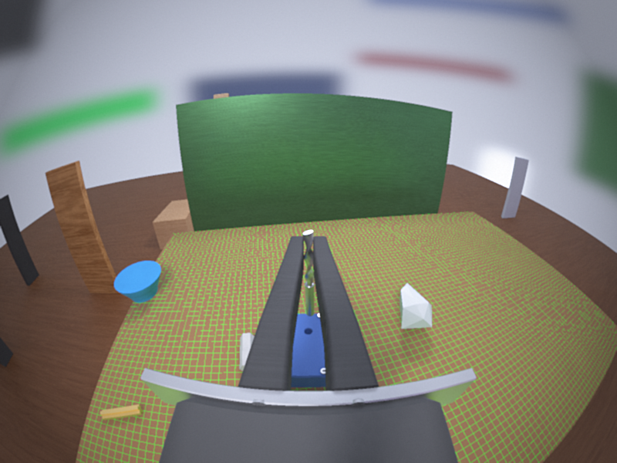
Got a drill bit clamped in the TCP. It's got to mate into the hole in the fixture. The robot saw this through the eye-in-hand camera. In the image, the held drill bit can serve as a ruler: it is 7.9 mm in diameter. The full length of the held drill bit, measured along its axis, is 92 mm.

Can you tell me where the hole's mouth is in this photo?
[308, 331]

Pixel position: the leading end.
[310, 313]

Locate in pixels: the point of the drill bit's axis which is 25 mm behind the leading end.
[309, 296]

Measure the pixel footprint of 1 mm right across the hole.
0.9

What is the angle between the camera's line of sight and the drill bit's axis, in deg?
37°

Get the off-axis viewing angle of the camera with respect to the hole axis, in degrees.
39°

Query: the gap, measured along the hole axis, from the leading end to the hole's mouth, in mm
43 mm

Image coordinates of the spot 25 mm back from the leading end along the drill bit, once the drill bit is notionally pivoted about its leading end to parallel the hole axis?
[310, 294]

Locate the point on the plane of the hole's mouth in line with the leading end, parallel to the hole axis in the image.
[310, 340]

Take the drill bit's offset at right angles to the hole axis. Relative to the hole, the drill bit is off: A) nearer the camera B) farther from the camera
A

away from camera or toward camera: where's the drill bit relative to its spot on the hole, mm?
toward camera, 13 mm

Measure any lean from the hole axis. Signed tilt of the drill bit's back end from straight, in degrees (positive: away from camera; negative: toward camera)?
-6°

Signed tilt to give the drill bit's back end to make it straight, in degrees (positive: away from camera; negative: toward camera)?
+6°

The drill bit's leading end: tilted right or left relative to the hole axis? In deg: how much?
Right, 1°

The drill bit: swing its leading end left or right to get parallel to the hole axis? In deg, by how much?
Left, 1°

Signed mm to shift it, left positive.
2 mm

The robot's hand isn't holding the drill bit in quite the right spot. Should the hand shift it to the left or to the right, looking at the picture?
It should shift it to the left.
